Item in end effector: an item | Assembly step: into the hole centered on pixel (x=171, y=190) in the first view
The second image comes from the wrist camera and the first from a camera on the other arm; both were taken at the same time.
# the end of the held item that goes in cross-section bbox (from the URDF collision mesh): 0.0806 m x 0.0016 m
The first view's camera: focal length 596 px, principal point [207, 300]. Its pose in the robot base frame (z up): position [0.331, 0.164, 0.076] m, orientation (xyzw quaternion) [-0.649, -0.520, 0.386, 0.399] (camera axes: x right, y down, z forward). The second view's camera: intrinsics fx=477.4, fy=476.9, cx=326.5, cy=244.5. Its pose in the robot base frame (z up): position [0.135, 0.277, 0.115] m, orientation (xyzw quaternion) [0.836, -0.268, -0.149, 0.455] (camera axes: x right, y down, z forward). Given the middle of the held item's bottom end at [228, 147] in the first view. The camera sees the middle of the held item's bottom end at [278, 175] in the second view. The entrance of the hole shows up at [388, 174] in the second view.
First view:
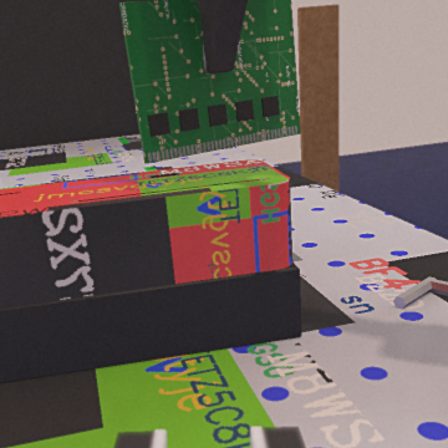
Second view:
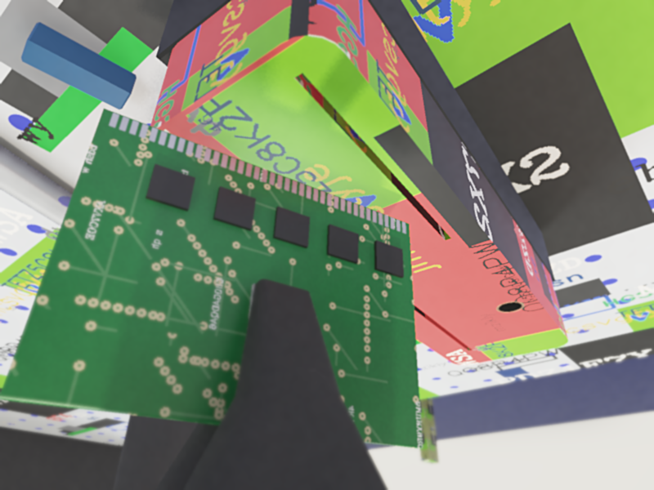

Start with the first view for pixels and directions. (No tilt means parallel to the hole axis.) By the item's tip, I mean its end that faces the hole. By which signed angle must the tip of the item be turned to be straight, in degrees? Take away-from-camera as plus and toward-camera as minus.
+3°
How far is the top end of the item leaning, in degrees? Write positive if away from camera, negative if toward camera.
+3°
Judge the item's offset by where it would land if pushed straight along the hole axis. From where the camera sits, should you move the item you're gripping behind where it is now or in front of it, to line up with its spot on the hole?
In front
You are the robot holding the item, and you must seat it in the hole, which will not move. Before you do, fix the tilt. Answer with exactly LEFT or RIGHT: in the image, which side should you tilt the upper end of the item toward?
RIGHT
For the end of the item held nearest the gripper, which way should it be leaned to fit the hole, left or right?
right
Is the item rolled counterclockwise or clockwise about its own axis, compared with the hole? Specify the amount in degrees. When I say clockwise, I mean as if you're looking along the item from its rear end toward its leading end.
Counterclockwise, 23°
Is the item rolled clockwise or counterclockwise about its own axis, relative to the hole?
Counterclockwise
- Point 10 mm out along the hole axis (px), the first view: [169, 165]
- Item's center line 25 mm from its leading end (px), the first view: [221, 86]
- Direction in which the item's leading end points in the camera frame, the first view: [0.12, 0.93, 0.33]
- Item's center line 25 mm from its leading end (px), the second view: [268, 266]
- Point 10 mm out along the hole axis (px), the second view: [391, 202]
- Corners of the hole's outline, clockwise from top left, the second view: [297, 81], [305, 75], [450, 236], [443, 239]
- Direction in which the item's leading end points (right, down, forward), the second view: [0.03, -0.87, 0.49]
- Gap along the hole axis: 11.9 mm
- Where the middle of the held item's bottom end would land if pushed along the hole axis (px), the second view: [280, 140]
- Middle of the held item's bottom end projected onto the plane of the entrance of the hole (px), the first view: [230, 175]
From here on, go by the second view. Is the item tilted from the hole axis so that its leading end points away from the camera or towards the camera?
Towards
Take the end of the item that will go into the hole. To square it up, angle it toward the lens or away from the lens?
Away from the lens
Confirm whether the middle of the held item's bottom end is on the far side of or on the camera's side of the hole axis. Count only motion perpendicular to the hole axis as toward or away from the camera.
Camera's side
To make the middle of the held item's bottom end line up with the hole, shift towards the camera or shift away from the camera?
Away
